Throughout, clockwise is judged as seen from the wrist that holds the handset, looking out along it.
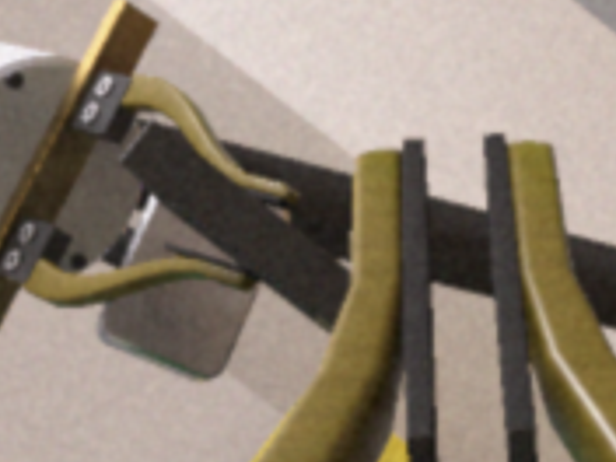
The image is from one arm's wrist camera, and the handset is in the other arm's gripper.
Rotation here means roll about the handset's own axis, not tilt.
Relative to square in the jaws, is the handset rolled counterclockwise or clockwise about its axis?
Counterclockwise
